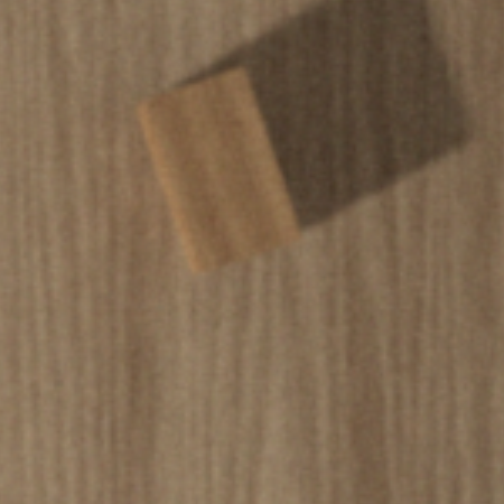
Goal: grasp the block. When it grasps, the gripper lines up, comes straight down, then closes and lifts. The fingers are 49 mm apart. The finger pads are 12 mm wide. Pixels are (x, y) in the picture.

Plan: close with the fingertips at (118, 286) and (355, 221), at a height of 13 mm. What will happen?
It's held firmly, and lifts cleanly.
